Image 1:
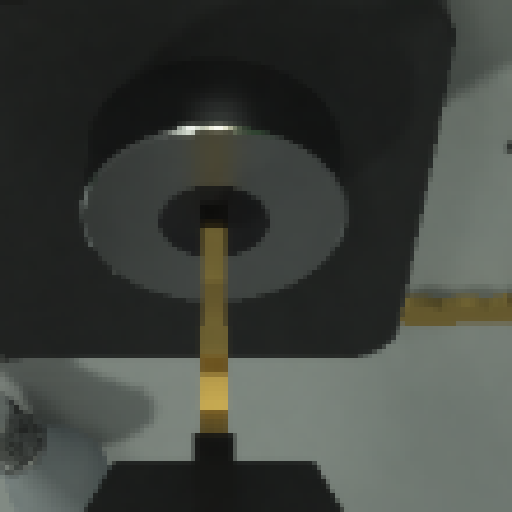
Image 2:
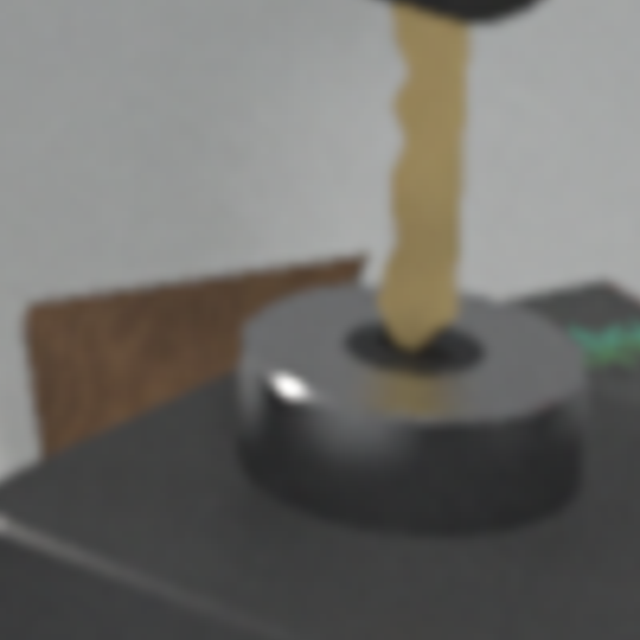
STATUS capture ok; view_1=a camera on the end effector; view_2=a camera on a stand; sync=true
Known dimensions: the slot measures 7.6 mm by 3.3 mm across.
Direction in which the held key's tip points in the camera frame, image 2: [-0.02, 0.98, 0.17]
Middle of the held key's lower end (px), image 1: (214, 226)
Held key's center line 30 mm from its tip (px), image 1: (214, 448)
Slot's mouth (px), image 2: (414, 348)
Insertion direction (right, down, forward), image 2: [-0.02, 0.98, 0.17]
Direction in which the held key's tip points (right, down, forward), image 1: [0.00, -0.82, 0.57]
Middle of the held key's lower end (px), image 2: (414, 341)
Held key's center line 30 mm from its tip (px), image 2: (429, 29)
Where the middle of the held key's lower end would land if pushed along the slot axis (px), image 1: (214, 222)
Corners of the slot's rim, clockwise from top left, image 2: (369, 341), (390, 331), (458, 355), (437, 364)
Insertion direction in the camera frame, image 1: [0.00, -0.82, 0.57]
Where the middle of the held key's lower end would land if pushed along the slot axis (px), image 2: (414, 348)
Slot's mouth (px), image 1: (214, 222)
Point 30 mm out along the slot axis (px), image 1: (214, 443)
